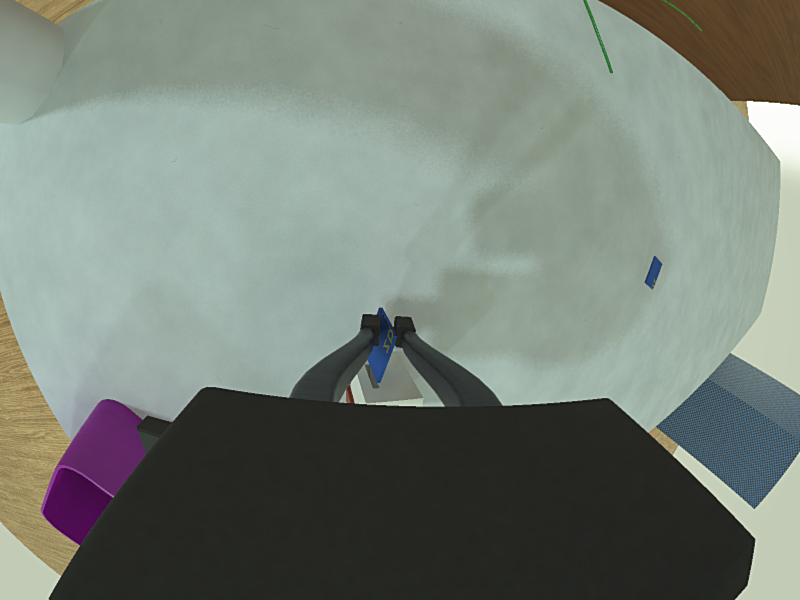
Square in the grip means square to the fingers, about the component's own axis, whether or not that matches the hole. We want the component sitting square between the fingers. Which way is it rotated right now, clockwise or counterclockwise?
Right now it's rotated counterclockwise, by 18.3°.
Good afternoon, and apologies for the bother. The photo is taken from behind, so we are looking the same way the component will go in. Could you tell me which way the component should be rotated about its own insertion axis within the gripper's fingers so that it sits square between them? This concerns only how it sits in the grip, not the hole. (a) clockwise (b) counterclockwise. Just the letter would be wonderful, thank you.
a
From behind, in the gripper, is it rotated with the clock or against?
against
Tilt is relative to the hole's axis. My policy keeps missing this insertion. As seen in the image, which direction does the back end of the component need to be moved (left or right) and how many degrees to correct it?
Left, 11.8 degrees
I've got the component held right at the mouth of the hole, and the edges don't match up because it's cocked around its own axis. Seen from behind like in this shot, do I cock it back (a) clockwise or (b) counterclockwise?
a
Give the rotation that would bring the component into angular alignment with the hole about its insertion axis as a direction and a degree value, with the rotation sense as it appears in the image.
clockwise 7.3 deg
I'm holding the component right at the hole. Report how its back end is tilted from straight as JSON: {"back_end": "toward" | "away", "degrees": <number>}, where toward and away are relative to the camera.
{"back_end": "toward", "degrees": 10.3}
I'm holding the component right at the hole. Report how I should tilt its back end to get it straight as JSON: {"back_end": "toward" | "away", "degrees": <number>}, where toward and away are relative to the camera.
{"back_end": "away", "degrees": 10.3}
